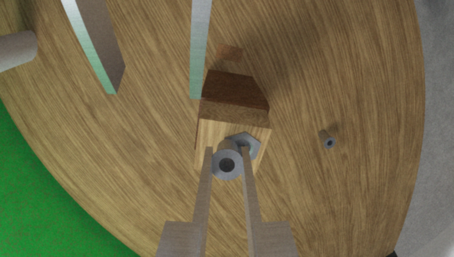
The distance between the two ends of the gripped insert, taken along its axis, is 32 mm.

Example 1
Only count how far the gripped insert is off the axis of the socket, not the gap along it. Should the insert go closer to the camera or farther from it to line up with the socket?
Farther

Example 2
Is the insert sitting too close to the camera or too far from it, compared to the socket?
Too close

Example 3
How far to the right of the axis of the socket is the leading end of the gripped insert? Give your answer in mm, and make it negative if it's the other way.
-10.9

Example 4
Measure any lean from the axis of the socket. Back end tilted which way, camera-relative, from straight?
Toward the camera.

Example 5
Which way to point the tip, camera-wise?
Toward the camera.
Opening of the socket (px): (240, 149)
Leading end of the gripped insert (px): (227, 149)
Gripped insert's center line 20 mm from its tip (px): (227, 158)
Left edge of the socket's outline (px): (230, 149)
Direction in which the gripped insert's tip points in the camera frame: [0.01, -0.23, 0.97]
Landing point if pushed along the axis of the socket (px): (227, 144)
